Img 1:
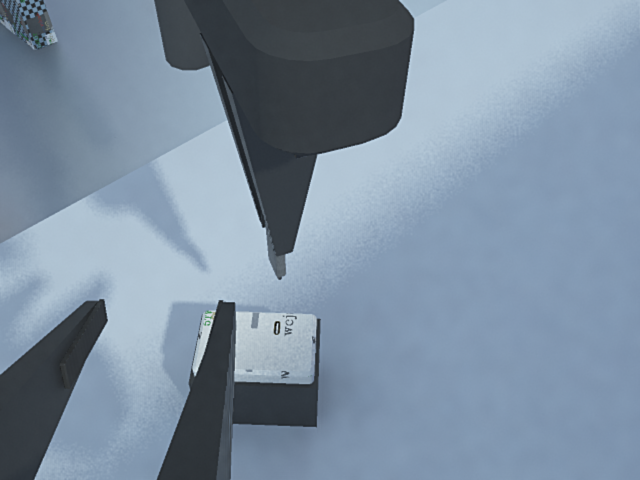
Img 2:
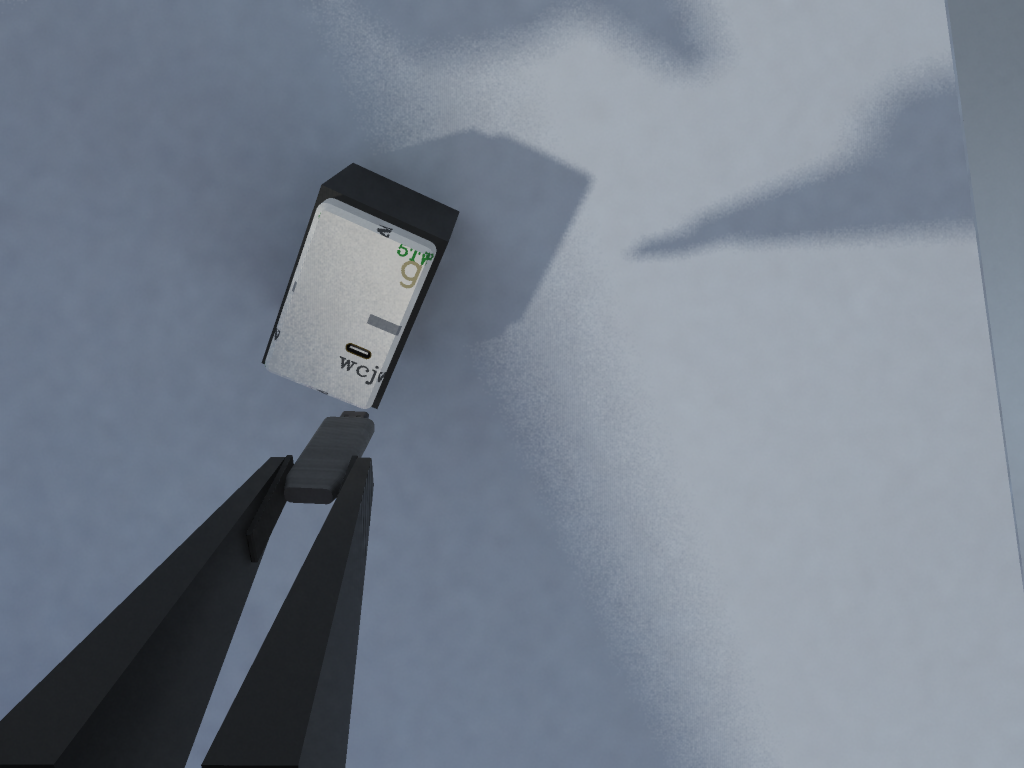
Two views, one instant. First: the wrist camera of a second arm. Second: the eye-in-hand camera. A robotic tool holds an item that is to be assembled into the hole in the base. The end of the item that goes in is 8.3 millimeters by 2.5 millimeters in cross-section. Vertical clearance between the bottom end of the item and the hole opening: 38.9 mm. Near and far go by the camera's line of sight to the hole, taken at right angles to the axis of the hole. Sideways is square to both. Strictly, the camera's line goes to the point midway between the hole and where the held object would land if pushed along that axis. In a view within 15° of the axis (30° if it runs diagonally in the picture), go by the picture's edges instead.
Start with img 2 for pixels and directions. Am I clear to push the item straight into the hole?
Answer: Not yet. Swing the item's rear end 3° right, pivoting on its tip. Roll it 24° clockwise, as seen from its rear end. Move the item 8 mm left and 1 mm toward the camera. Then push it straight in.

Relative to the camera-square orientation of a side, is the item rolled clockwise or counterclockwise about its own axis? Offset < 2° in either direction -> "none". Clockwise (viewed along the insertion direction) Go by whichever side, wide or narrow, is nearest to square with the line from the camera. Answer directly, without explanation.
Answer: Counterclockwise

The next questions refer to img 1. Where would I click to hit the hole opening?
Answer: [277, 327]

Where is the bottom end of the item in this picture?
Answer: [277, 274]

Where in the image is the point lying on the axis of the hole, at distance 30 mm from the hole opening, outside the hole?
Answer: [275, 296]

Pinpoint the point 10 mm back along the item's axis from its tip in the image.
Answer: [277, 262]

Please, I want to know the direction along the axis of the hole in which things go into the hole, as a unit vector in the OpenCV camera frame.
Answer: [-0.02, 0.66, 0.75]

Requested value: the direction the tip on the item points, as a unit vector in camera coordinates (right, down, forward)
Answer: [-0.01, 0.62, 0.78]

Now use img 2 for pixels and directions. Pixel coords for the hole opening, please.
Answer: [358, 351]

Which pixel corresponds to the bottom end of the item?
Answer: [355, 414]

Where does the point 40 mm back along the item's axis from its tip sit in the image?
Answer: [314, 485]

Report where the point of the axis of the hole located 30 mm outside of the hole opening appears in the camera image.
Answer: [338, 388]

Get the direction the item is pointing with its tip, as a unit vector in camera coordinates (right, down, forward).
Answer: [0.06, -0.40, 0.91]

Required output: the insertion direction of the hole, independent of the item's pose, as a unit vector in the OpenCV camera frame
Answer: [0.01, -0.43, 0.90]

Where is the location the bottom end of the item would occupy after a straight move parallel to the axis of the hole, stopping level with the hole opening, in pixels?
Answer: [378, 362]

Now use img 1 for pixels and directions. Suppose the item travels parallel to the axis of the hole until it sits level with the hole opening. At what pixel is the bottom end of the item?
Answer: [280, 316]

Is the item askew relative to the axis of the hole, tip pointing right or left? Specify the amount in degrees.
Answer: Right, 1°

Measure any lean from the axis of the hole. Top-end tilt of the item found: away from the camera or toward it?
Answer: The top end is tilted 3° toward the camera.

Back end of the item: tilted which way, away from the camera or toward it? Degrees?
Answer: Toward the camera, 3°

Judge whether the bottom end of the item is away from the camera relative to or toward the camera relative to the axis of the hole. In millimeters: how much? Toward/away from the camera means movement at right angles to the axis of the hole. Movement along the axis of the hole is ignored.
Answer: Away, 8 mm

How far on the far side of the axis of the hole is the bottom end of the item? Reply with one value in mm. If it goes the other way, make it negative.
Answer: 8
